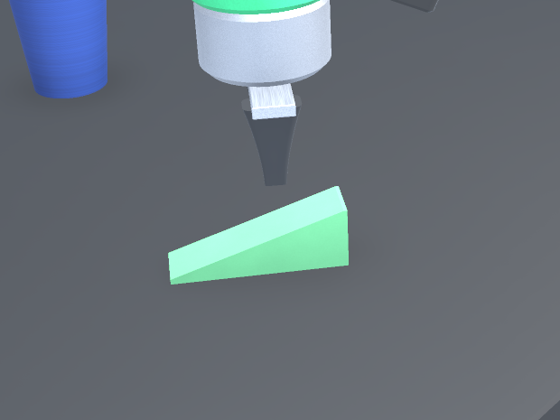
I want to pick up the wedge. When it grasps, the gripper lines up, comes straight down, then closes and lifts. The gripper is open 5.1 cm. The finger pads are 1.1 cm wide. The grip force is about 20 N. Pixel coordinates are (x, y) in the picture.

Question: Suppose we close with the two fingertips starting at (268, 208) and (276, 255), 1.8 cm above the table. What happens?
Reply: It's held firmly, and lifts cleanly.
